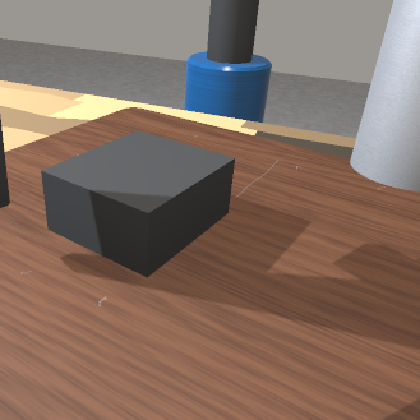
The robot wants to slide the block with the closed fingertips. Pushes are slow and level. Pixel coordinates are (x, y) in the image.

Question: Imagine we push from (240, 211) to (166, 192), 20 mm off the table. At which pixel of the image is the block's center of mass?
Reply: (142, 193)

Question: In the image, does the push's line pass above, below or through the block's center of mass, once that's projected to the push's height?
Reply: Through it

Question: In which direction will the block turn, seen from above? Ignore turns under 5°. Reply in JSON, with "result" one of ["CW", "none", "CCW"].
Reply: {"result": "none"}
